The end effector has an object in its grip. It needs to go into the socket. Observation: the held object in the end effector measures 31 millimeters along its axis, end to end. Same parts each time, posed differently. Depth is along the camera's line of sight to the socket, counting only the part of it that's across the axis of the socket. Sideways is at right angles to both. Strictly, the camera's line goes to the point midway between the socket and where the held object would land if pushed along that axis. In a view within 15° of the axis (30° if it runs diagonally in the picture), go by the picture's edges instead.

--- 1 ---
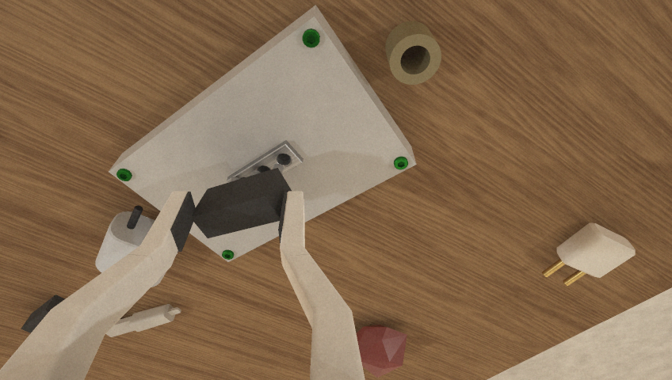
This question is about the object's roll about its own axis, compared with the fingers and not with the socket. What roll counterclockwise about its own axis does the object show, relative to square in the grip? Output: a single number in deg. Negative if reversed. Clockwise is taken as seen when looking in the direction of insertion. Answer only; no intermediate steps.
23.8

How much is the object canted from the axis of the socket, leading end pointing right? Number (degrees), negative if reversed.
7.6

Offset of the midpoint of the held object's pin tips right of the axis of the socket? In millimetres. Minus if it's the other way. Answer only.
-3.0

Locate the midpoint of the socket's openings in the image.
[263, 172]

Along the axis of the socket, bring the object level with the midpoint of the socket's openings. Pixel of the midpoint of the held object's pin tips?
[257, 171]

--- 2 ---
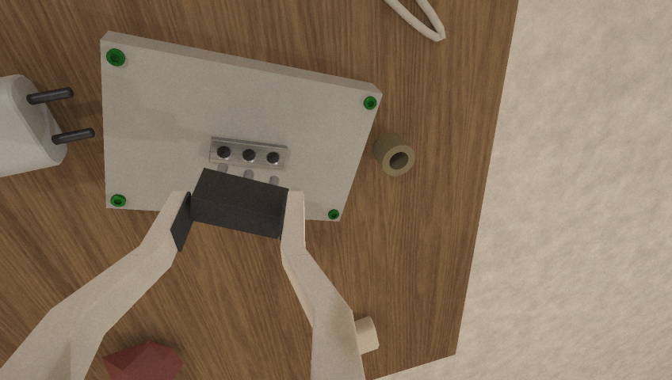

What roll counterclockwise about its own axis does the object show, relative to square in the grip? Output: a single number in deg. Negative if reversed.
-18.0

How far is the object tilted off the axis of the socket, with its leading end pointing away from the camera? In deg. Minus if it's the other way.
-4.4

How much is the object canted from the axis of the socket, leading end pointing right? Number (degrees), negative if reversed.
14.6

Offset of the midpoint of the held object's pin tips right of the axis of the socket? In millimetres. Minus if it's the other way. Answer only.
-1.3

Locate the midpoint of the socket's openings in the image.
[249, 155]

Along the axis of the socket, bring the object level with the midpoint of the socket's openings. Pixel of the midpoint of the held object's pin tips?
[247, 159]

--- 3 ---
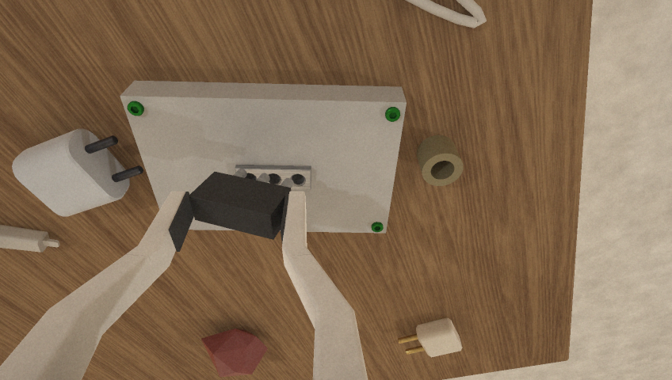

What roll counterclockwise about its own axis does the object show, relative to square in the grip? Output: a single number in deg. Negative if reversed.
-0.5

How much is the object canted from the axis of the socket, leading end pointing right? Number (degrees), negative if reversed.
19.0

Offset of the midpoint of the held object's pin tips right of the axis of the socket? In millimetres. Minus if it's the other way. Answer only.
-4.0

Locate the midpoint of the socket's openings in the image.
[273, 179]

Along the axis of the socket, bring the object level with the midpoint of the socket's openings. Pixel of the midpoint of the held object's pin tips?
[267, 167]

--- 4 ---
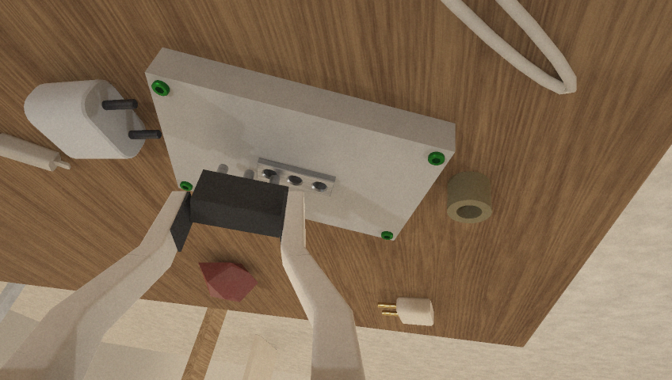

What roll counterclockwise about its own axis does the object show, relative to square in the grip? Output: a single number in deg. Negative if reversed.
-14.9

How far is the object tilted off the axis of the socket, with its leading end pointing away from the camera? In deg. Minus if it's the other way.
18.1

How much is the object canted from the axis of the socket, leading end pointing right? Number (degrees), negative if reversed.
-4.5

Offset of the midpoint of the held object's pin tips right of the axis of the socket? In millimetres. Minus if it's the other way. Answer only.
-20.9

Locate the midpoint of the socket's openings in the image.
[294, 180]

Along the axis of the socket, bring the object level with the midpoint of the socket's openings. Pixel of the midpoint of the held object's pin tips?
[250, 169]

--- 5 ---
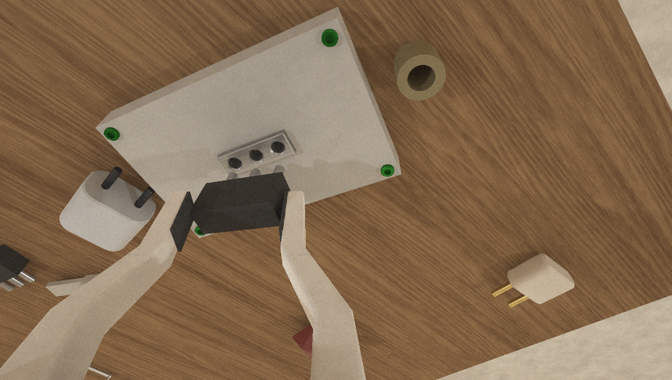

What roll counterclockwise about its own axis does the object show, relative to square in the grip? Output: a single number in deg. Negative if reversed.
15.9

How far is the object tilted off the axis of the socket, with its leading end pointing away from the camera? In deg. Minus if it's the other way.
-3.2

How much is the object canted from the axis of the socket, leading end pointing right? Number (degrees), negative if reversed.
5.1

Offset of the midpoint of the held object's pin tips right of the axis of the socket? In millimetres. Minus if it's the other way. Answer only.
2.5

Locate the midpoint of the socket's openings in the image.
[255, 156]

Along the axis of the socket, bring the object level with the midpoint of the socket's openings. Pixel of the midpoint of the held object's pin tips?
[259, 161]

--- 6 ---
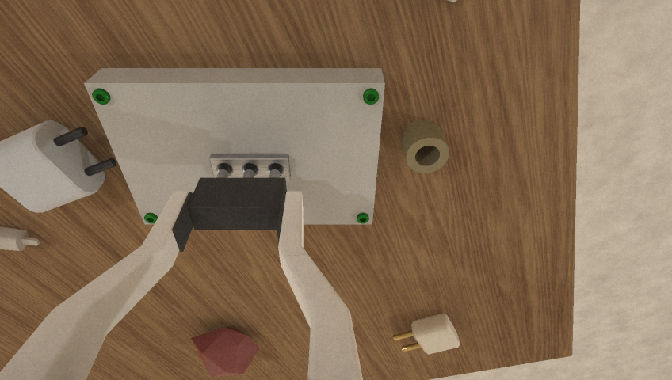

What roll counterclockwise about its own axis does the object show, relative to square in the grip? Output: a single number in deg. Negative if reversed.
0.0

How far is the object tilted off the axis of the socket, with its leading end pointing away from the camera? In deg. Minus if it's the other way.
0.0

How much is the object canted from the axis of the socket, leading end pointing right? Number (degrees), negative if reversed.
0.0

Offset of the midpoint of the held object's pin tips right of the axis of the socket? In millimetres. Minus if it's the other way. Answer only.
0.0

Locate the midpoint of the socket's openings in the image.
[250, 169]

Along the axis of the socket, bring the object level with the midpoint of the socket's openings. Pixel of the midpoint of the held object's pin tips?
[250, 169]

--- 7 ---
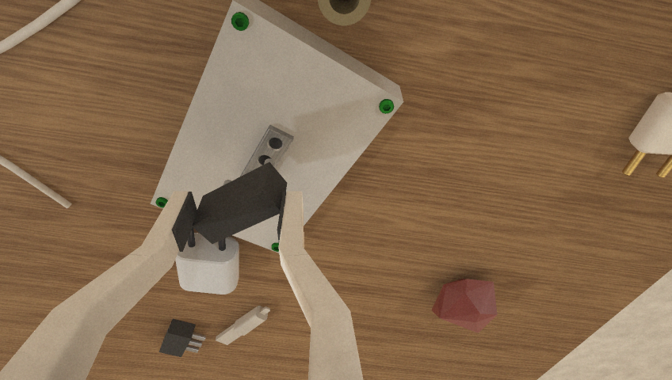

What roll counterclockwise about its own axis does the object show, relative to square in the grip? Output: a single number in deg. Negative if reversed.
30.4

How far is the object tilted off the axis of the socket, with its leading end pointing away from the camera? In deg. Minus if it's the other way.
1.7

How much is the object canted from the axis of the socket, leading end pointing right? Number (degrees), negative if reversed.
-0.3

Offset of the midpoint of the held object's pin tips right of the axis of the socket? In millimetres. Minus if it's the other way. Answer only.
-5.8

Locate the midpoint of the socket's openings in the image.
[264, 161]

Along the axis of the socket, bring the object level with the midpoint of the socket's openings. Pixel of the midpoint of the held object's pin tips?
[253, 157]
